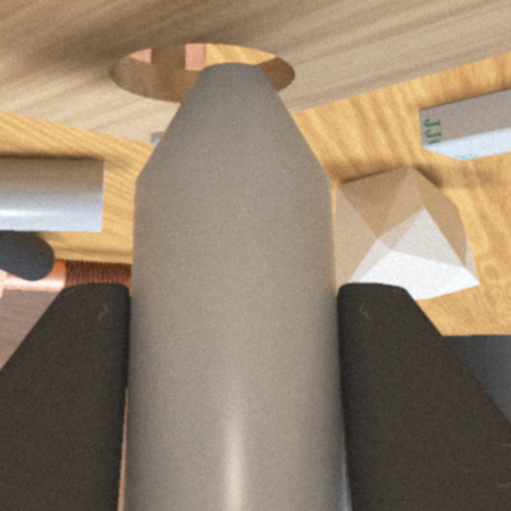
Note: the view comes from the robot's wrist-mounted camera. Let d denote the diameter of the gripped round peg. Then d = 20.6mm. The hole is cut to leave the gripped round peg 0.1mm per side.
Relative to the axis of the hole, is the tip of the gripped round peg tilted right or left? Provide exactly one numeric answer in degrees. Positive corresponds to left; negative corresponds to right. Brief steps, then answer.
Tip at x=232, y=73
30 mm back along its center line: x=233, y=363
If it were straight, that would be at x=233, y=363
The difference has a component of 0.0 px left
At about 10.22 px/mm, that's 0.0 / 10.22 = 0.0 mm
Its tail end leans asin(0.0 / 30) = 0° that way
Answer: 0
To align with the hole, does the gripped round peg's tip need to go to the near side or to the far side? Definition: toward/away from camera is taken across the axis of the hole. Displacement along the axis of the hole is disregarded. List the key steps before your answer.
Tip at x=232, y=73, hole at x=202, y=77
Gap along the axis ≈ 0.2 mm
Pushed straight in, it lands at x=232, y=72
Its miss has a component of 5.0 px to the near side
Scale that way ≈ 2.93 px/mm
Offset = 5.0 / 2.93 = 1.7 mm
Answer: far side
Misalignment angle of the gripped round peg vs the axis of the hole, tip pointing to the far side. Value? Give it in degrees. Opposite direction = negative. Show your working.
If it were straight, the gripped round peg would be seen about 71° from end-on
It's seen about 71° from end-on
Its tail end leans 71 - 71 = 0°
Answer: 0
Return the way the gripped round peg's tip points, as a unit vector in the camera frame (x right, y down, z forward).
[0.00, -0.93, 0.37]
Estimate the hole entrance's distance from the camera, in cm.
9.9 cm
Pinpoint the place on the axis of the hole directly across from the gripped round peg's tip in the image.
x=202, y=78
